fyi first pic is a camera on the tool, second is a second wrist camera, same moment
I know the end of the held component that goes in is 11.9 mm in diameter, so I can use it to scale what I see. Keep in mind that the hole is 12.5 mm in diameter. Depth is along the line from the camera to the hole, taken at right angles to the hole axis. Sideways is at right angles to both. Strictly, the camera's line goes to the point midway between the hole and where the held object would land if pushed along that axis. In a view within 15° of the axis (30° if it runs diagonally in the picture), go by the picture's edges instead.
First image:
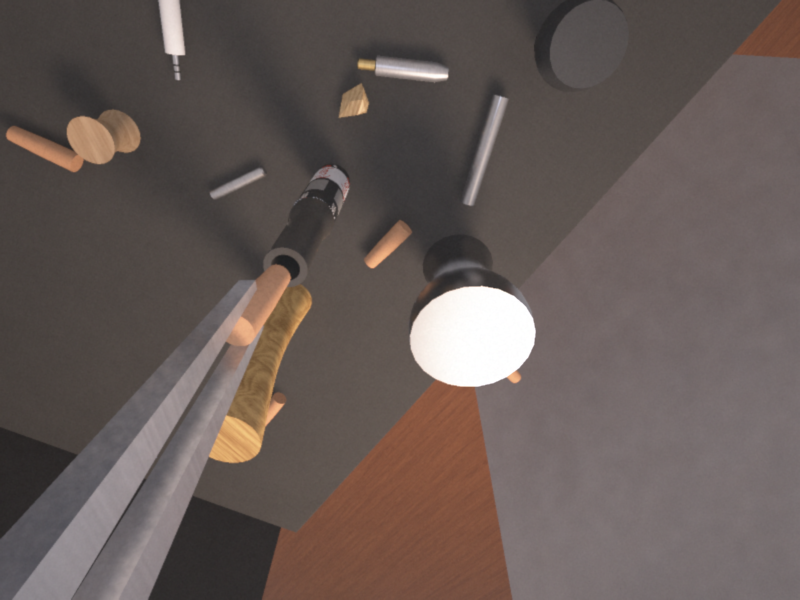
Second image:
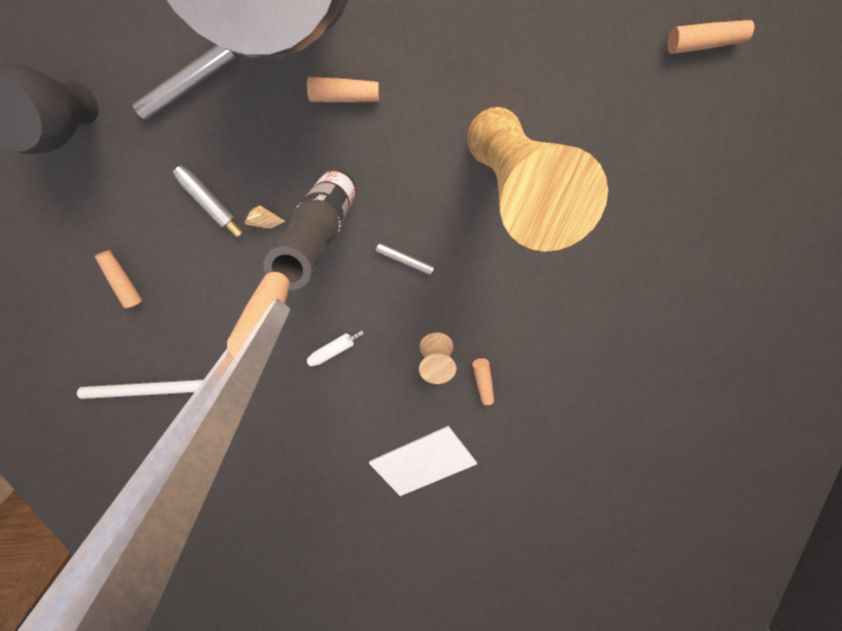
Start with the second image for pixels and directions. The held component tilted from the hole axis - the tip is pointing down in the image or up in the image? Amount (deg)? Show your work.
Tip at (276, 283)
20 mm back along its center line: (263, 313)
If it were straight, that would be at (260, 309)
The difference has a component of 4.1 px down in the image
At about 2.6 px/mm, that's 4.1 / 2.6 = 1.6 mm
Its rear end leans asin(1.6 / 20) = 5° that way, so its tip points up in the image
=> 5 deg up

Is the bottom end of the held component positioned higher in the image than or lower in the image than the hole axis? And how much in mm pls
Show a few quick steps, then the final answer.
Tip at (276, 283), hole at (287, 268)
Gap along the axis ≈ 10.8 mm
Pushed straight in, it lands at (283, 271)
Its miss has a component of 2.8 px down in the image
Scale that way ≈ 2.33 px/mm
Offset = 2.8 / 2.33 = 1.2 mm
=> 1.2 mm lower

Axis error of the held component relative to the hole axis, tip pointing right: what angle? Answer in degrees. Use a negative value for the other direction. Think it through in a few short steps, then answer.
Tip at (276, 283)
20 mm back along its center line: (263, 313)
If it were straight, that would be at (260, 309)
The difference has a component of 2.4 px right
At about 2.93 px/mm, that's 2.4 / 2.93 = 0.8 mm
Its rear end leans asin(0.8 / 20) = 2° that way, so its tip points left
=> -2

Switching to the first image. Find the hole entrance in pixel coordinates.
(285, 267)

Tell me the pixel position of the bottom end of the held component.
(278, 275)

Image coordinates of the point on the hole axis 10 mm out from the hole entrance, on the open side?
(279, 279)

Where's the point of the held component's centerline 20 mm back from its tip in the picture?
(258, 300)

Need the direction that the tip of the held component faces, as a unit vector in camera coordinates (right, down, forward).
[0.11, -0.50, 0.86]

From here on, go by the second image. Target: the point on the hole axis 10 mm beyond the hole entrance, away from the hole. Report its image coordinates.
(280, 279)

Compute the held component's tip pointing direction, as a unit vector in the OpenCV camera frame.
[-0.04, -0.57, 0.82]

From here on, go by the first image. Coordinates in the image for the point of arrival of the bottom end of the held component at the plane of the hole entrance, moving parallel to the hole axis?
(285, 263)
